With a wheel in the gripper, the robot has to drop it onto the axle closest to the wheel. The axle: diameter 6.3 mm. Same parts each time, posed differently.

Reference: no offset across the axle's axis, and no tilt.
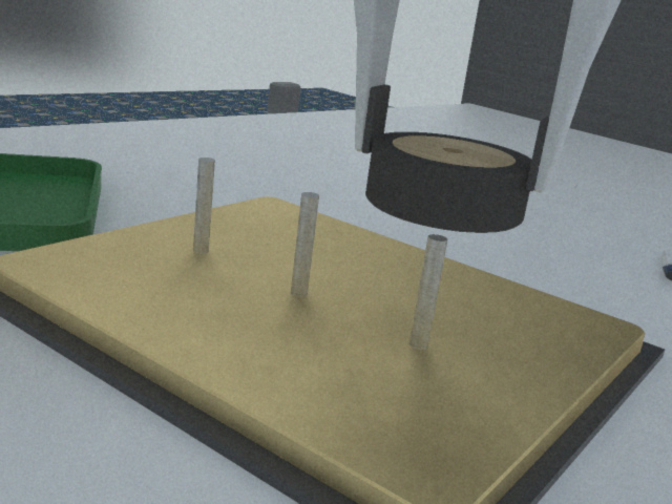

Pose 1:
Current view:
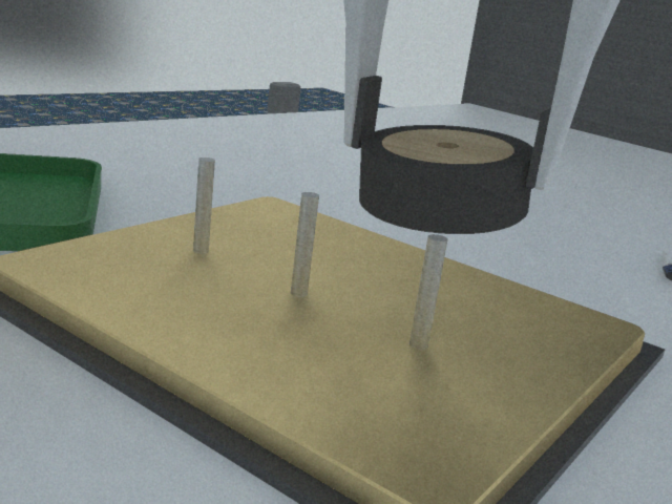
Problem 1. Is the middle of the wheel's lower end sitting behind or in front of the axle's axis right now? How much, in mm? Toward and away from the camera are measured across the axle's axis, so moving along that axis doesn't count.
In front, 12.3 mm
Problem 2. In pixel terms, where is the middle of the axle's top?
(437, 237)
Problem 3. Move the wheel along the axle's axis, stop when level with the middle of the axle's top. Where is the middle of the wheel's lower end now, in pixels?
(434, 250)

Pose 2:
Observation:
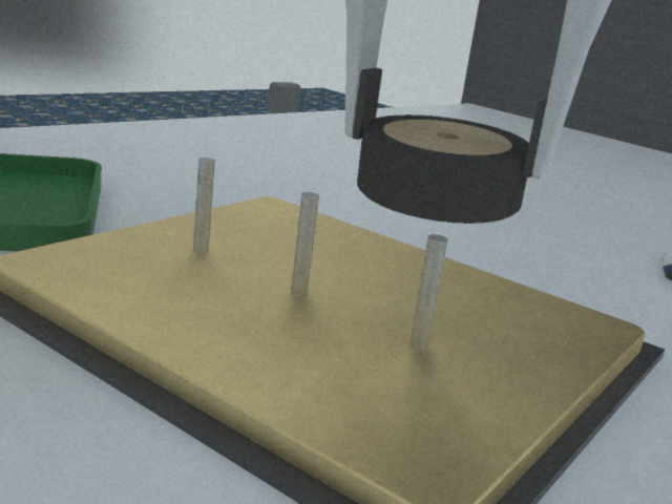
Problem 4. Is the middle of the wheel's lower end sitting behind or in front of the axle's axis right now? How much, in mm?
In front, 7.2 mm
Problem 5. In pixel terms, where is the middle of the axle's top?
(437, 237)
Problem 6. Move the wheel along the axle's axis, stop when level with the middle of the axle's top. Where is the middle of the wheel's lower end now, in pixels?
(429, 243)

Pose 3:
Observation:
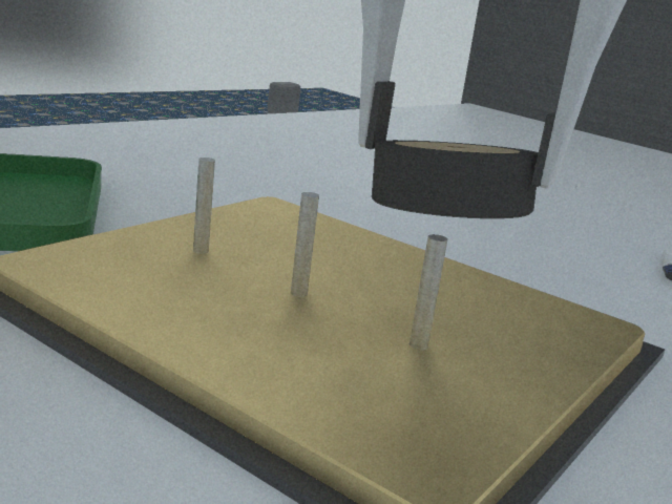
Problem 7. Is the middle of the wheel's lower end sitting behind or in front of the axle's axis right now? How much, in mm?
In front, 2.4 mm
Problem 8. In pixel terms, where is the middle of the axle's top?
(437, 237)
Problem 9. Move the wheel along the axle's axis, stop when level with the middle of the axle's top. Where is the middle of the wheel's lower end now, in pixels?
(444, 241)

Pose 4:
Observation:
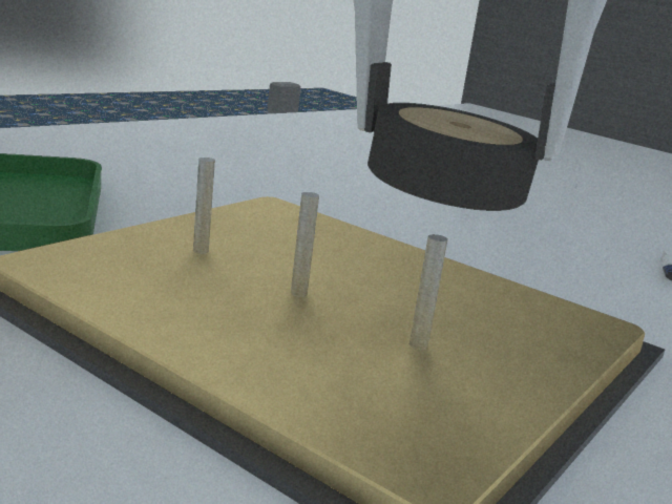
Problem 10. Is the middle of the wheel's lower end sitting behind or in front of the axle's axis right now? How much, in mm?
In front, 1.7 mm
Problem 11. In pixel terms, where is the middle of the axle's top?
(437, 237)
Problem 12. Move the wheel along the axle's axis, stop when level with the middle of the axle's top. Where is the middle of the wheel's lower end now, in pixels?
(435, 239)

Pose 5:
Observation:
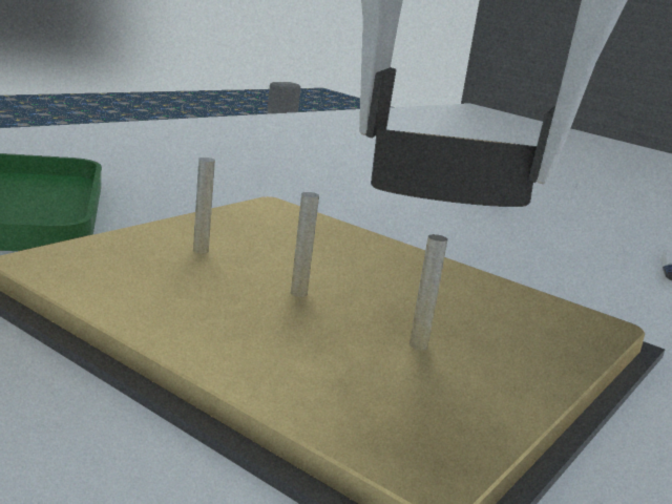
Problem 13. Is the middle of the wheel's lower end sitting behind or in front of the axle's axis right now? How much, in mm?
Behind, 1.2 mm
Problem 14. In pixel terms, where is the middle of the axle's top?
(437, 237)
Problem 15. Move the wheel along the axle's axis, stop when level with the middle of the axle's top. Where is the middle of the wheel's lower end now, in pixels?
(441, 237)

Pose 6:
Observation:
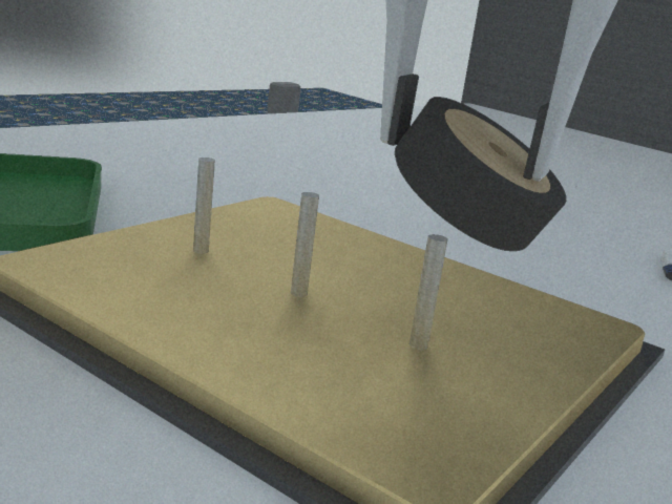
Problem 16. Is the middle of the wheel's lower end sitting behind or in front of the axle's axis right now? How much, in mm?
In front, 5.7 mm
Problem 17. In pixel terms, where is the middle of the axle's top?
(437, 237)
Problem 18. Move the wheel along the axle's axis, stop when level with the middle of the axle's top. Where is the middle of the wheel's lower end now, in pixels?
(451, 246)

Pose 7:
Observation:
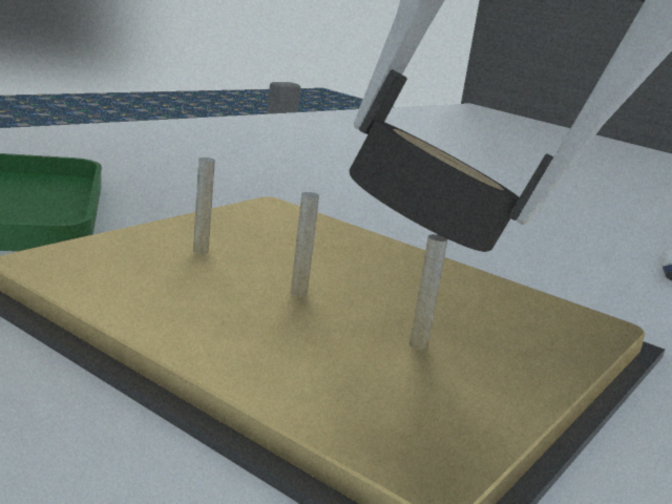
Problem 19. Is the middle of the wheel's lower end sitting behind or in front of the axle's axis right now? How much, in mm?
In front, 7.2 mm
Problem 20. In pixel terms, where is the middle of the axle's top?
(437, 237)
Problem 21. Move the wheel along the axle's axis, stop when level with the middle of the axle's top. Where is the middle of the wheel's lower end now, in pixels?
(414, 241)
